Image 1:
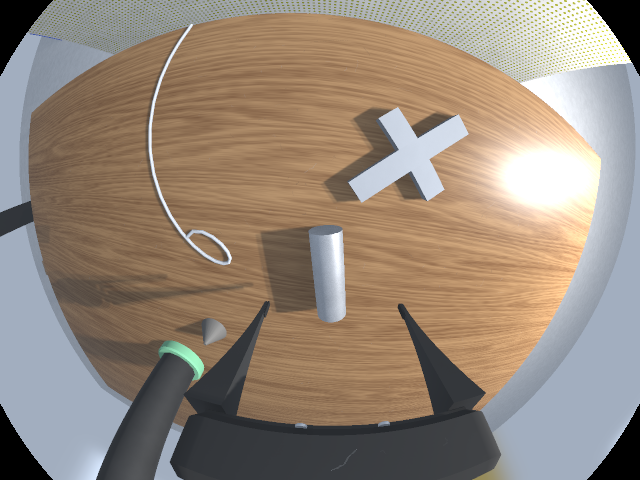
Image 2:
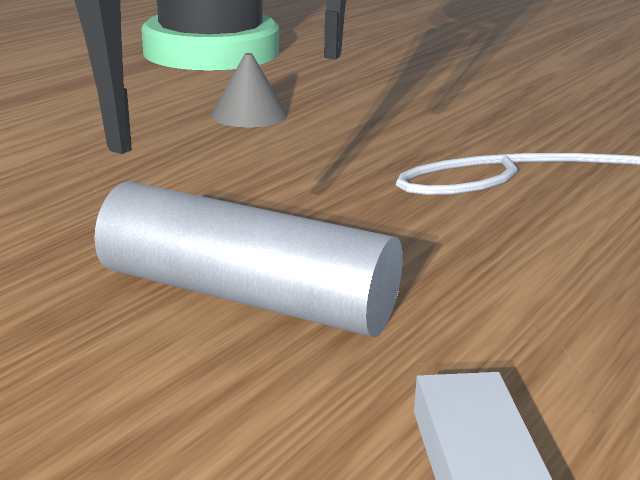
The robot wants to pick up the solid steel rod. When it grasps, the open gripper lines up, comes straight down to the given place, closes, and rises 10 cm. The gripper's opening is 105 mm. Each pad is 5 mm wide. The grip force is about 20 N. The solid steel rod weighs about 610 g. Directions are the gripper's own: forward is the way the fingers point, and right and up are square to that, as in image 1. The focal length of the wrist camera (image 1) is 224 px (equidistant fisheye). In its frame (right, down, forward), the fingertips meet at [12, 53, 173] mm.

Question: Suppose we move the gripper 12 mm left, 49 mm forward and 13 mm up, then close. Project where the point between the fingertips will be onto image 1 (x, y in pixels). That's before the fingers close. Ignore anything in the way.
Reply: [321, 264]

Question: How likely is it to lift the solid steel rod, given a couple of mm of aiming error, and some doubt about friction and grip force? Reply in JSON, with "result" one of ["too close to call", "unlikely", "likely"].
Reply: {"result": "too close to call"}
